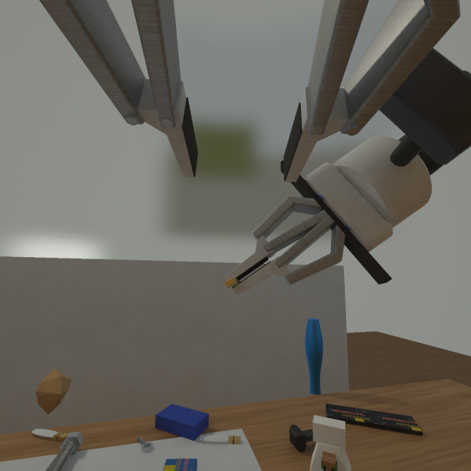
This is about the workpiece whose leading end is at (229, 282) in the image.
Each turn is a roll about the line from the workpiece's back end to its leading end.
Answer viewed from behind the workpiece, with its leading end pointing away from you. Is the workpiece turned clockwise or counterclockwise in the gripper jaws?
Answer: Counterclockwise
